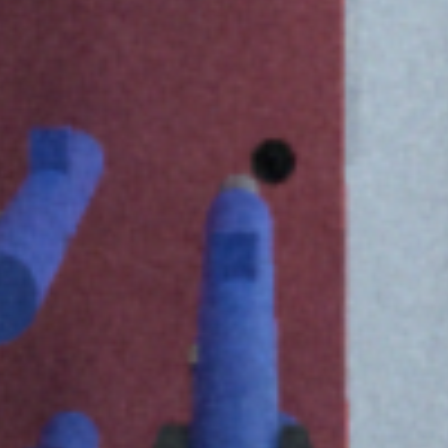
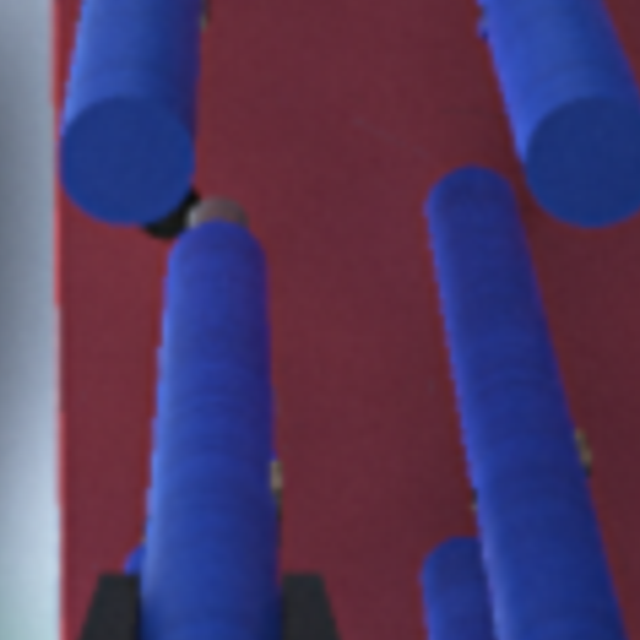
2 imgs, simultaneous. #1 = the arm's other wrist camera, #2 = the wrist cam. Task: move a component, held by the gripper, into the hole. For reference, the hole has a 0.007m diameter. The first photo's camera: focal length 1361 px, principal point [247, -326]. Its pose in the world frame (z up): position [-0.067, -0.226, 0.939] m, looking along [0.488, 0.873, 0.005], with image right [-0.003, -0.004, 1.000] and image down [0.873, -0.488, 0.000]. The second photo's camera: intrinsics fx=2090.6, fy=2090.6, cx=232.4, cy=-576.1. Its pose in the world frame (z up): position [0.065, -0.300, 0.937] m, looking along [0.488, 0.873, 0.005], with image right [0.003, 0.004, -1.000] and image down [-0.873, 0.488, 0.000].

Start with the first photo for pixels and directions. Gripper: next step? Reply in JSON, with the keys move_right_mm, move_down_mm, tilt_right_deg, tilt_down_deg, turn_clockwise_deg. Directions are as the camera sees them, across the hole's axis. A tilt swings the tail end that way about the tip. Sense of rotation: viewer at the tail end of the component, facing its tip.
{"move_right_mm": 5.2, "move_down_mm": -2.7, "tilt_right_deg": 0, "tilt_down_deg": -8, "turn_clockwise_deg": 0}
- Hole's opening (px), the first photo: [272, 161]
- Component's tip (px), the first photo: [238, 194]
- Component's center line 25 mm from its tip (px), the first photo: [236, 269]
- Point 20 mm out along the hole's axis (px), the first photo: [276, 192]
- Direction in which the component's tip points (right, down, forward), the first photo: [0.00, 0.00, 1.00]
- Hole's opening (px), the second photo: [166, 207]
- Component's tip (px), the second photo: [218, 228]
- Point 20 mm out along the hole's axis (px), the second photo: [158, 323]
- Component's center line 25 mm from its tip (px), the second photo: [216, 344]
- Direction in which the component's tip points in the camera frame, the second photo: [0.00, 0.00, 1.00]
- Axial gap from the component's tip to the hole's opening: 8.7 mm
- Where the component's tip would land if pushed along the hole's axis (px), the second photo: [219, 181]
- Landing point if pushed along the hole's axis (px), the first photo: [238, 180]
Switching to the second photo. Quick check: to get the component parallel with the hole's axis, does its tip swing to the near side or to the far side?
Near side
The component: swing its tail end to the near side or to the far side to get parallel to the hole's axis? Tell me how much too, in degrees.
Far side, 8°
